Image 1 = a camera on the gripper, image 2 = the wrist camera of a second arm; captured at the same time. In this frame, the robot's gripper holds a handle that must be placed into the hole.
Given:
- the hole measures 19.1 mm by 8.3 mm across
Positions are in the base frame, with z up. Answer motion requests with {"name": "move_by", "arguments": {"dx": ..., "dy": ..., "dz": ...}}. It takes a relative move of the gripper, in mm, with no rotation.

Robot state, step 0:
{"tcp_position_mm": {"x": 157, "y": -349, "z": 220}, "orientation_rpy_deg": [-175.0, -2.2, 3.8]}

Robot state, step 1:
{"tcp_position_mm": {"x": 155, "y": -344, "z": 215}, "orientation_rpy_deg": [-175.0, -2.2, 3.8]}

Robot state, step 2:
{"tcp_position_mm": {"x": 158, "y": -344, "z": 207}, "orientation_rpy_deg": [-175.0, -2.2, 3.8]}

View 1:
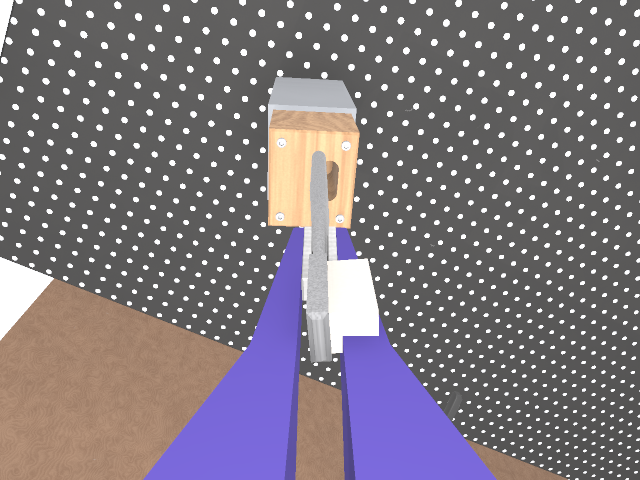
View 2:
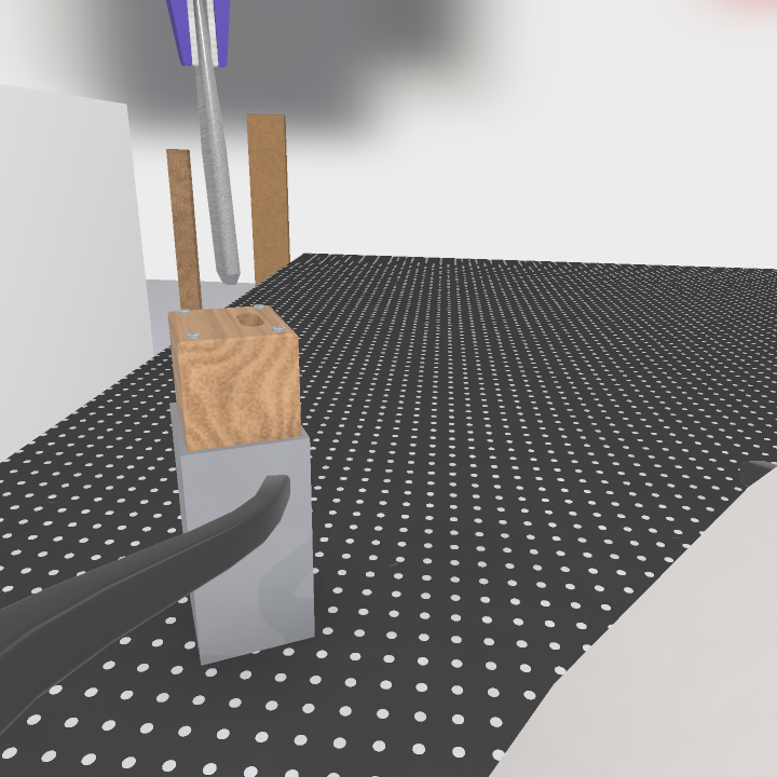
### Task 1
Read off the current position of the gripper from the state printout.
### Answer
{"x": 158, "y": -344, "z": 207}
